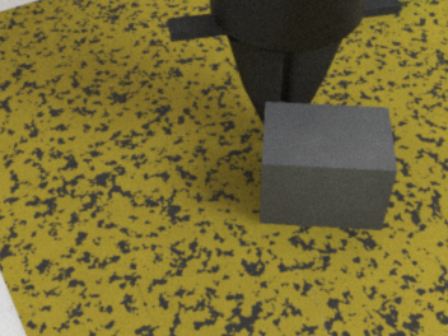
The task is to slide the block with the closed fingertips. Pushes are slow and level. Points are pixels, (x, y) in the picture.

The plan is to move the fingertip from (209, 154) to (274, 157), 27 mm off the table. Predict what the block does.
It slides along with almost no turn.

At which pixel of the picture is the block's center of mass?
(323, 165)

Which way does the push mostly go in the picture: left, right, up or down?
right
